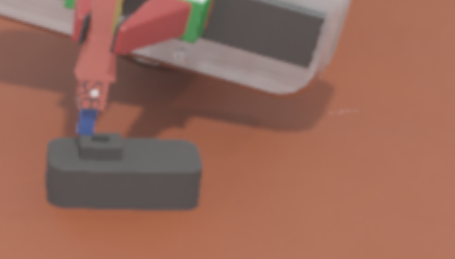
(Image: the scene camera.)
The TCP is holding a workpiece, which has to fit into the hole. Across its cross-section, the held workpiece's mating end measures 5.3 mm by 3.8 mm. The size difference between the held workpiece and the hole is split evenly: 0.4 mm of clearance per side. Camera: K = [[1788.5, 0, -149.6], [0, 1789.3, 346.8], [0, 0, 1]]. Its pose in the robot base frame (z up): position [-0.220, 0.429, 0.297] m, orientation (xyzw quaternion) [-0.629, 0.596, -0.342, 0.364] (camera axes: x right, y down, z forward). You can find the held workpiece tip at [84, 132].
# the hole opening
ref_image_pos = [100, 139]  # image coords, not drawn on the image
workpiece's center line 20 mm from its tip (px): [94, 76]
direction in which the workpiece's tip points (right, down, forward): [-0.10, 0.86, 0.50]
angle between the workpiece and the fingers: 94°
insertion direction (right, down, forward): [0.00, 0.87, 0.50]
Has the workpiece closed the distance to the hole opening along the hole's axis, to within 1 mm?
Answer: yes
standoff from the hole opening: 0 mm
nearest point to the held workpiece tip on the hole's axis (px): [100, 138]
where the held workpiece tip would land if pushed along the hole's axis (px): [84, 133]
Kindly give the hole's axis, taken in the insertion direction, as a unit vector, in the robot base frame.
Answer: [0.00, 0.00, -1.00]
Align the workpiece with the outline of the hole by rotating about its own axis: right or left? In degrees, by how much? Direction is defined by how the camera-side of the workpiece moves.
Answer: Hard to tell from this view: somewhere between 25° left and 32° right. I'd look again from closer, or from another side.
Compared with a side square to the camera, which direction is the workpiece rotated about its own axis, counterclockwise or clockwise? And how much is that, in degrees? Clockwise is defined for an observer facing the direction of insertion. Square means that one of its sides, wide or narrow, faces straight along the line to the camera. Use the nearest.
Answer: Hard to tell from this view: probably between 27° clockwise and 31° counterclockwise. A closer look or another angle would help.
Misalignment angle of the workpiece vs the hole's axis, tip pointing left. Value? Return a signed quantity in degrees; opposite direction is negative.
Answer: +6
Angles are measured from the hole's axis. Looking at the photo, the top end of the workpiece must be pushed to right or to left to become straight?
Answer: left
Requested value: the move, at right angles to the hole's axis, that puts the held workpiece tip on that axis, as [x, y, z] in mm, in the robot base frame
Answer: [-4.1, -5.0, 0.0]
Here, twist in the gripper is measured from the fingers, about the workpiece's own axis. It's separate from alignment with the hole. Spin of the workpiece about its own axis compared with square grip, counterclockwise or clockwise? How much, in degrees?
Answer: Unclear from this view: probably between 12° clockwise and 45° counterclockwise. A closer look or another angle would help.
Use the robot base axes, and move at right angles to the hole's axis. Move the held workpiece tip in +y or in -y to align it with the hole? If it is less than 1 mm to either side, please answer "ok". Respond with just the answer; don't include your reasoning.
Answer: -y
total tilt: 6°
